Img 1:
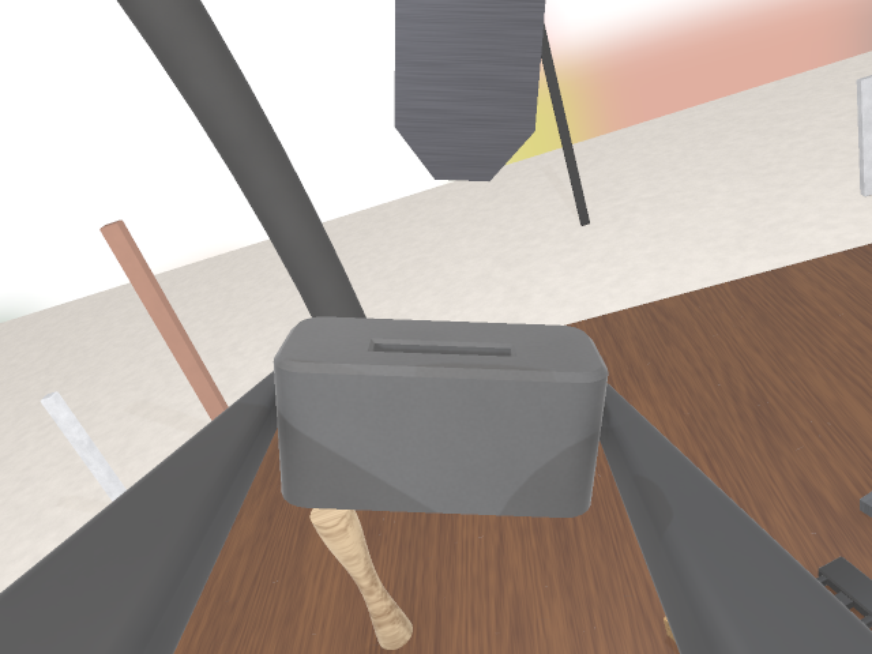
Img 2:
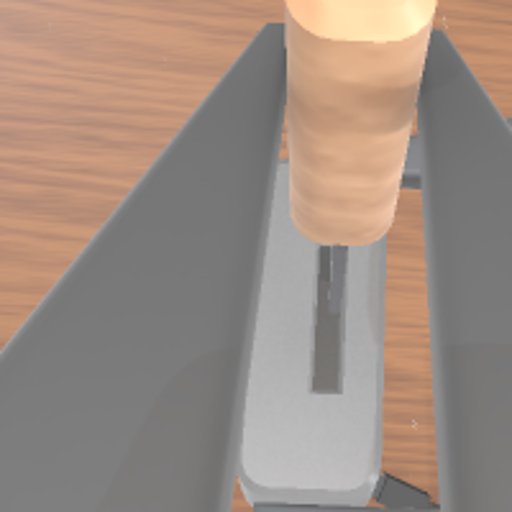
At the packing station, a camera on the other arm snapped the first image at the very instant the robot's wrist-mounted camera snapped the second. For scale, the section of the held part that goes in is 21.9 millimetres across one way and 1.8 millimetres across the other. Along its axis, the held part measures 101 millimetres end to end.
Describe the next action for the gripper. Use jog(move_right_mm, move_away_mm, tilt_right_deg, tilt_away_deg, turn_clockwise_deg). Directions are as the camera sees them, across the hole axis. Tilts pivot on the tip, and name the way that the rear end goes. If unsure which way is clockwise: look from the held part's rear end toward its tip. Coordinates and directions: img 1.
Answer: jog(-2.2, 0.5, 0, 0, 0)
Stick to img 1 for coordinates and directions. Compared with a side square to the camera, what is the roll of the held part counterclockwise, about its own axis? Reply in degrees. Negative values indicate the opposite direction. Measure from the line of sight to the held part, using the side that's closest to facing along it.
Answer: 1
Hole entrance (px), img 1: (442, 347)
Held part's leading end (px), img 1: (462, 180)
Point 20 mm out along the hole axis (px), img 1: (446, 237)
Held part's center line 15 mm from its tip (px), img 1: (466, 81)
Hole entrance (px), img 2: (329, 315)
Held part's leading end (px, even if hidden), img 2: (336, 254)
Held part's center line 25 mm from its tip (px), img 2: (340, 202)
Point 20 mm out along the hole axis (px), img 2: (331, 285)
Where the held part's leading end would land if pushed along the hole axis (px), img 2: (332, 302)
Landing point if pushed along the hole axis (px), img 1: (454, 348)
